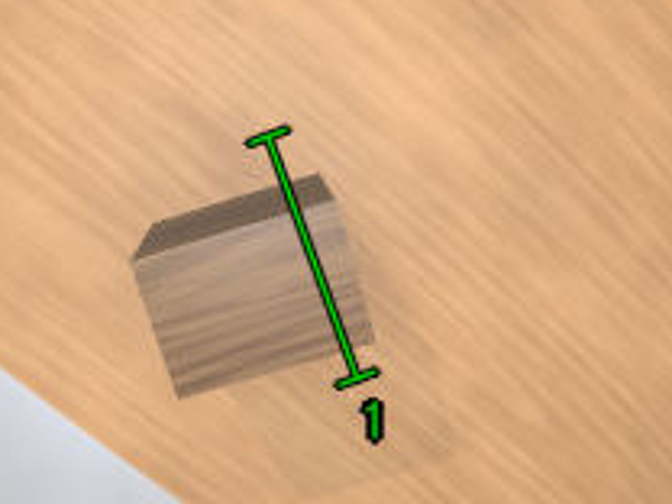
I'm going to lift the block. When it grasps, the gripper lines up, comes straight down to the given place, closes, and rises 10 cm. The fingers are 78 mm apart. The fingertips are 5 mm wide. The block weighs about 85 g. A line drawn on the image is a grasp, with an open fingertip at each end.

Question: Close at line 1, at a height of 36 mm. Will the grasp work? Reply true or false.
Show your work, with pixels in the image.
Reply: Open fingertips: (268, 136) and (357, 378)
Way in: clear.
The fingers overlap it by 25 mm from their tips.
Width at the pads: 41 mm
Once gripped, the pads press on it head-on.
Weight: about 85 g
Center of mass: (253, 276), 19 mm horizontally from the middle of where it's gripped
The pads can hold that.
Answer: true
